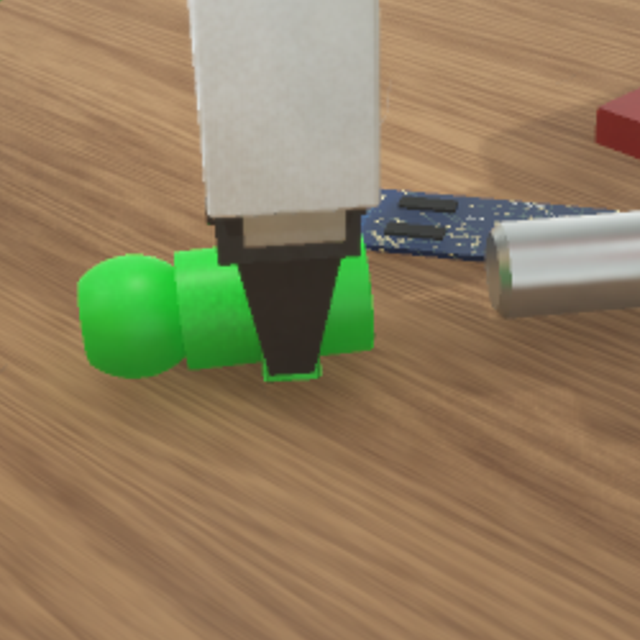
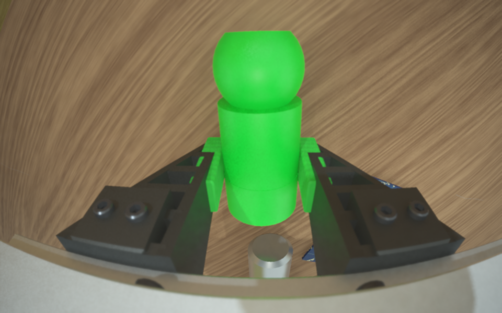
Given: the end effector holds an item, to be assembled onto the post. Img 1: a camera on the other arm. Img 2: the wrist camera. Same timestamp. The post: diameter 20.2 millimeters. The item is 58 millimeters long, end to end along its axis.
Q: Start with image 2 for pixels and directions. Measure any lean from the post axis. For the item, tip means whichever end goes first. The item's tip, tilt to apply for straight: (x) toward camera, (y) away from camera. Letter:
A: y
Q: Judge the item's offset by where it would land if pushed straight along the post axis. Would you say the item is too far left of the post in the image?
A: Yes
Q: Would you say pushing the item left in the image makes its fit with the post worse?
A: Yes
